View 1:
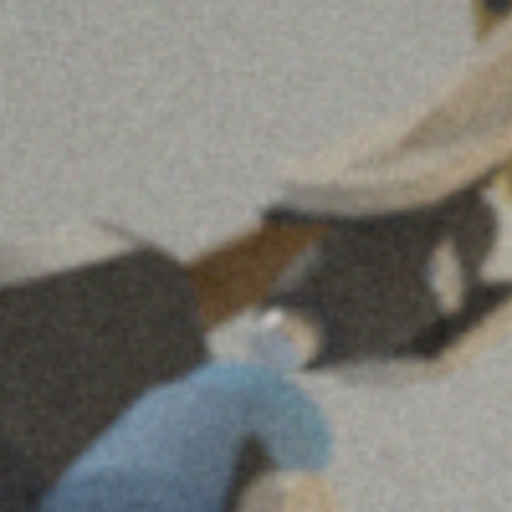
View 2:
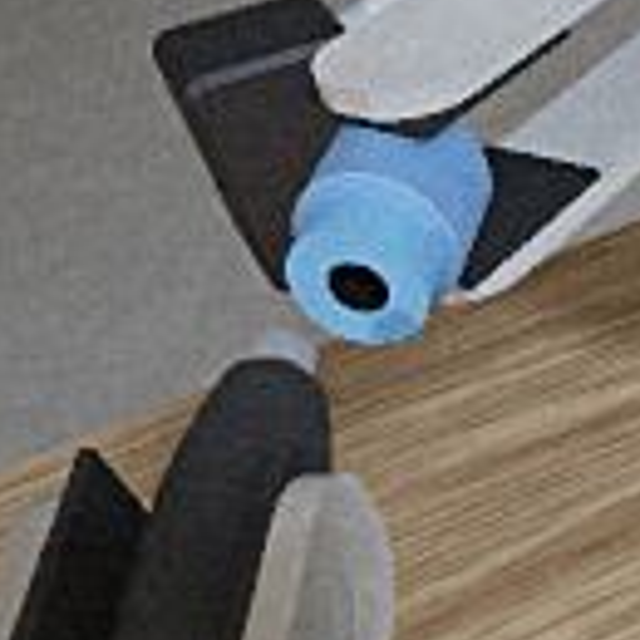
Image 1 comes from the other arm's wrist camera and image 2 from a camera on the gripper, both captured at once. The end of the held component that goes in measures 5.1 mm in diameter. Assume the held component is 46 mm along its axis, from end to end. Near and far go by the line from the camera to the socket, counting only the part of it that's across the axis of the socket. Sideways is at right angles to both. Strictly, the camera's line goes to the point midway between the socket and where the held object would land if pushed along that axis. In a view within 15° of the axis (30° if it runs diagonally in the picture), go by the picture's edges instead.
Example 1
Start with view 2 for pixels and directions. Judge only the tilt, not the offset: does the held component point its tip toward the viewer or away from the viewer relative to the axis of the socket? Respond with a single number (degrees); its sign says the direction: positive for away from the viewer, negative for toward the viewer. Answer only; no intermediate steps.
-7
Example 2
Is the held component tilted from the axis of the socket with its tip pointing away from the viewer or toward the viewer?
toward
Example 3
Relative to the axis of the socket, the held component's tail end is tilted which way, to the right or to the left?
right
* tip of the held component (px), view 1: [271, 350]
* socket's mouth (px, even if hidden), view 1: [253, 431]
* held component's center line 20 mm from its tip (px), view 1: [370, 285]
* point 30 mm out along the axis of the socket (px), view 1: [349, 305]
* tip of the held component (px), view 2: [287, 349]
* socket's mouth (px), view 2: [358, 287]
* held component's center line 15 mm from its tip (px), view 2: [252, 482]
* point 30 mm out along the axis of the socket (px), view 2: [257, 498]
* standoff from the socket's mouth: 12.0 mm
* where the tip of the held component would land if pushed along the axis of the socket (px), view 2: [325, 273]
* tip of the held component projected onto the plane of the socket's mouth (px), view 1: [226, 405]
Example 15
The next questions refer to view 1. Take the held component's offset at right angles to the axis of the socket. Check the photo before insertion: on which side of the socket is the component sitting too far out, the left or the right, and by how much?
The left, 3.0 mm
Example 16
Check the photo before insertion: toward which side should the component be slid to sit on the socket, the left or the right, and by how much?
The right, 3.0 mm
